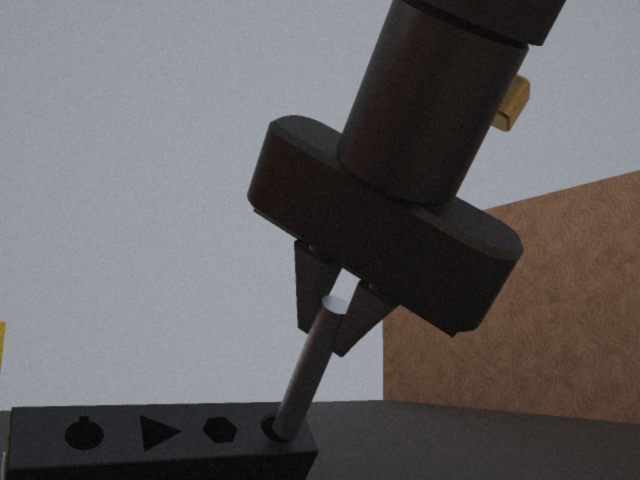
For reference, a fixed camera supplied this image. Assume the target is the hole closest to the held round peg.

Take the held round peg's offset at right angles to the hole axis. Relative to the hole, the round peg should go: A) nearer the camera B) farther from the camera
B
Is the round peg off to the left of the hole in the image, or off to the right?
It's off to the right.
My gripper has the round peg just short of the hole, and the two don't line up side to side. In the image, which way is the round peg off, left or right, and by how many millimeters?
Right, 3.7 mm
